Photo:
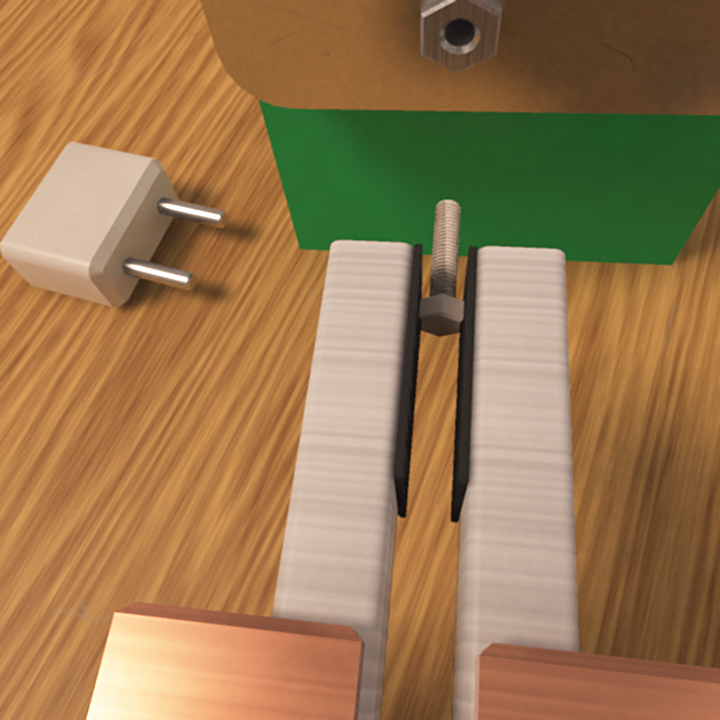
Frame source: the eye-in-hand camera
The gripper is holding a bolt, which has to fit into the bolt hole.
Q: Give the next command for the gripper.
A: It's lined up and straight, so slide it straight in.
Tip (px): (448, 207)
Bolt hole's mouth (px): (459, 36)
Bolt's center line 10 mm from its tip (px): (443, 277)
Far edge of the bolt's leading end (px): (447, 215)
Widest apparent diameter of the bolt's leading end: 25 px
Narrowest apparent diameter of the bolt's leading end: 16 px
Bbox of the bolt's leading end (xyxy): [435, 199, 460, 215]
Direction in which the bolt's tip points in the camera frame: [0.11, -0.89, 0.43]
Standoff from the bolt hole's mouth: 30.1 mm
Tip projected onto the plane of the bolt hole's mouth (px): (458, 37)
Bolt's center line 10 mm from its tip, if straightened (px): (443, 277)
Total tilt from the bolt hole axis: 0 degrees
